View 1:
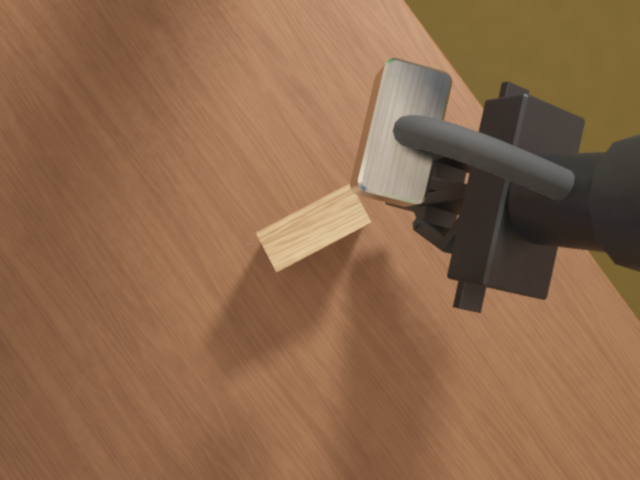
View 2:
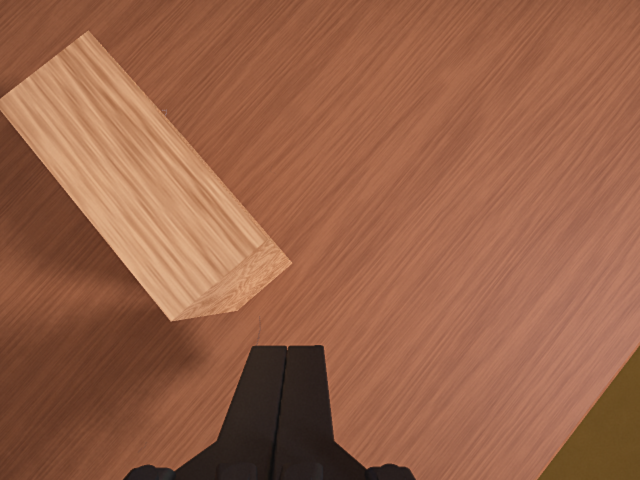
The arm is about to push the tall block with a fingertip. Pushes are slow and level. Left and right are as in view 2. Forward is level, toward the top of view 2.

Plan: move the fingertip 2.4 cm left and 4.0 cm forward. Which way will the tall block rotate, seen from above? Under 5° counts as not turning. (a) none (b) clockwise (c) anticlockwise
a

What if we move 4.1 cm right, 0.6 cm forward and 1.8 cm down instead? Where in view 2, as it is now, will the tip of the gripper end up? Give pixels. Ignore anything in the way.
[428, 353]

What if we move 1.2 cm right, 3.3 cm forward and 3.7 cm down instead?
[333, 266]

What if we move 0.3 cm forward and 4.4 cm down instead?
[299, 350]
